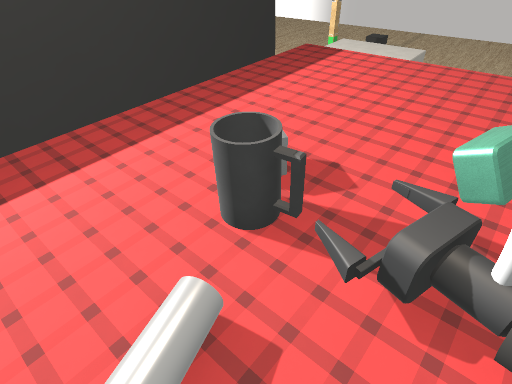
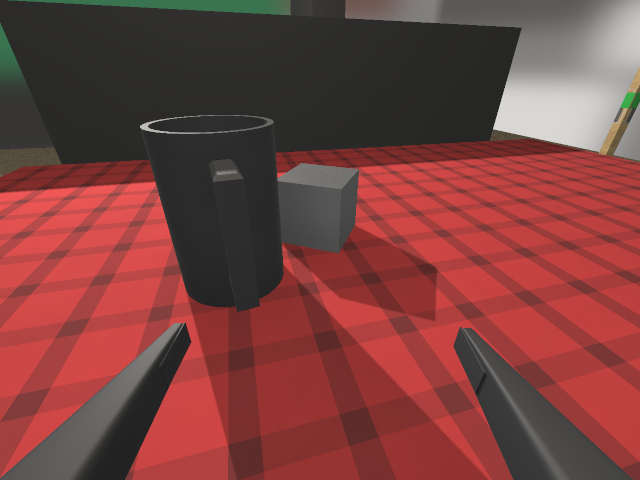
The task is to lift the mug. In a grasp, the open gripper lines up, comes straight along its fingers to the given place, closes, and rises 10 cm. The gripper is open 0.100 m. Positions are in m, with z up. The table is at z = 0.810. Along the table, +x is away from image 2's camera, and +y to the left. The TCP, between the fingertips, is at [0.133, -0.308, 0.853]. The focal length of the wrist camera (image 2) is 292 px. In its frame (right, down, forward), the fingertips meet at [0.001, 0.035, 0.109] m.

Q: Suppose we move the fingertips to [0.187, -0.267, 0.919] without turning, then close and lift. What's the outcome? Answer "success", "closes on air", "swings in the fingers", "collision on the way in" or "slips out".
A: closes on air

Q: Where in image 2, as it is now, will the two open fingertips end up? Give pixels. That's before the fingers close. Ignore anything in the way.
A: [107, 124] and [342, 126]

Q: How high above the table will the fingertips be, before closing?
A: 0.109 m
